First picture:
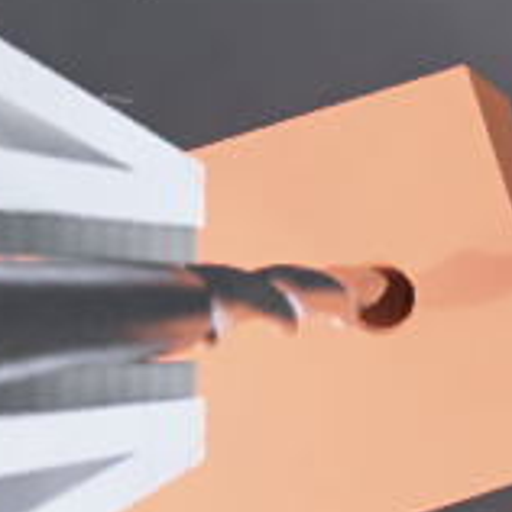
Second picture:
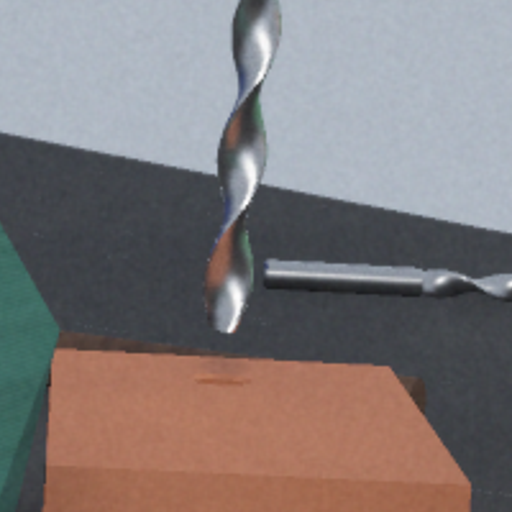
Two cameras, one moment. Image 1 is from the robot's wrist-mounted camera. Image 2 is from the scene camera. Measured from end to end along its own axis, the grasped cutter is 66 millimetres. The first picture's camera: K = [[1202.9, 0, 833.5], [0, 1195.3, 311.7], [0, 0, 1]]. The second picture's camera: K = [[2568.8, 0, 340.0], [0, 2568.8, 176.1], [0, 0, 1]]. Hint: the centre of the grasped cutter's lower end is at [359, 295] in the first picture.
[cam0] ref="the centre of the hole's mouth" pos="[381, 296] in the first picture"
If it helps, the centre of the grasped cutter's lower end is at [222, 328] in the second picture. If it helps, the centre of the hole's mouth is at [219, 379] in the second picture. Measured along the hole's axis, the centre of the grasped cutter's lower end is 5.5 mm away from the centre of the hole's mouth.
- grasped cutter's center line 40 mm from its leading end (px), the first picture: [138, 311]
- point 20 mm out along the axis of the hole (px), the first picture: [292, 293]
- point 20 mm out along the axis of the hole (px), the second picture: [231, 195]
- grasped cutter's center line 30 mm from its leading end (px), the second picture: [253, 52]
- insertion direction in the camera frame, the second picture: [-0.07, 0.99, 0.09]
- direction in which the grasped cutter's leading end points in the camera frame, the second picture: [-0.11, 0.99, 0.05]
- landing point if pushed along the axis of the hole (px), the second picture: [219, 379]
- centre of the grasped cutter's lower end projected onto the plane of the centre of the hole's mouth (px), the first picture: [380, 296]

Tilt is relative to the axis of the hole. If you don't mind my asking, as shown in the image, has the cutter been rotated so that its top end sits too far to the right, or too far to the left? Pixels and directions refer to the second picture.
Its top end sits 3° too far to the right.

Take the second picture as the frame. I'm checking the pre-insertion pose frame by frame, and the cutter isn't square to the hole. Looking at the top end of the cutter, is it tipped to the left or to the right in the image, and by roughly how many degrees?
To the right, about 3°

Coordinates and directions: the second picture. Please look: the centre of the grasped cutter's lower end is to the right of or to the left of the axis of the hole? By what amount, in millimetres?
0.0 mm

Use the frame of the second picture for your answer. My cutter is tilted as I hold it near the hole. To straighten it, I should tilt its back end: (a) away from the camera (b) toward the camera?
b

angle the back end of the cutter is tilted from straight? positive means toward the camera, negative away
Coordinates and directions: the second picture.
-2°
